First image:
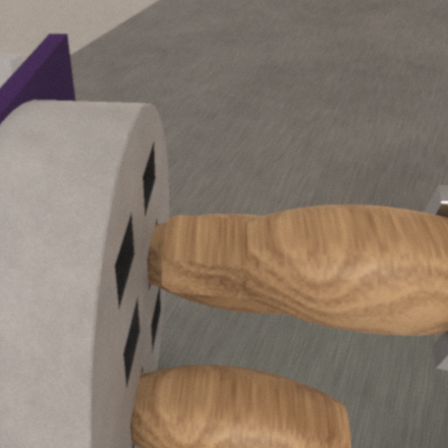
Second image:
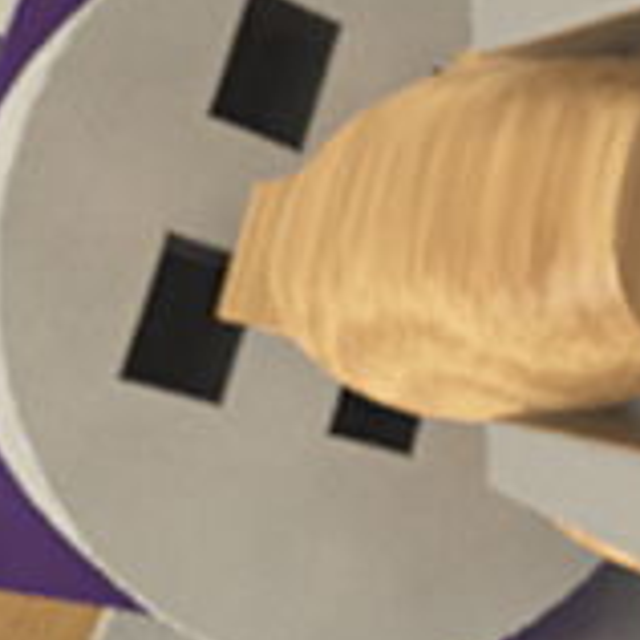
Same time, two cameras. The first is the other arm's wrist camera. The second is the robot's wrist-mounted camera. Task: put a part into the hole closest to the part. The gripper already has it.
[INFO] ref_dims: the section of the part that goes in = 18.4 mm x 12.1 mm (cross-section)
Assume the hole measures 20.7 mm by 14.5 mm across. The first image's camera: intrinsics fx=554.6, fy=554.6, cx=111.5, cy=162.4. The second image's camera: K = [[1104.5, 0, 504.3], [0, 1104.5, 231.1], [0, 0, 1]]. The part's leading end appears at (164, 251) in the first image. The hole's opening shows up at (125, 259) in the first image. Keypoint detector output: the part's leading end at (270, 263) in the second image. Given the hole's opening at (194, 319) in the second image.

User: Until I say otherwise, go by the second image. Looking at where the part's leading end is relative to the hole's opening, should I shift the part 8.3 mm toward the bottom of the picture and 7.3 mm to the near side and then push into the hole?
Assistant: Yes. It's already straight, so go ahead.
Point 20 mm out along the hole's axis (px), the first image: (201, 266)
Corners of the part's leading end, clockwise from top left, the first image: (167, 219), (167, 246), (162, 285), (161, 257)
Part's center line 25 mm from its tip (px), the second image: (349, 255)
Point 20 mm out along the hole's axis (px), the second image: (242, 324)
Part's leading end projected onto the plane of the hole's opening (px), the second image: (247, 264)
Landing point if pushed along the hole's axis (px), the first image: (133, 248)

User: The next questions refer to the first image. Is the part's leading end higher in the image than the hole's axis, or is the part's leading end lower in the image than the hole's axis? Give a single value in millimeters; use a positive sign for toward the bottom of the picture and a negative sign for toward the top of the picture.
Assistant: -3.0

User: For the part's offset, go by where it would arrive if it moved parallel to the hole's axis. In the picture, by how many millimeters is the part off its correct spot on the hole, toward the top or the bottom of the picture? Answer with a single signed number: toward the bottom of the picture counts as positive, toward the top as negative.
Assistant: -3.0 mm
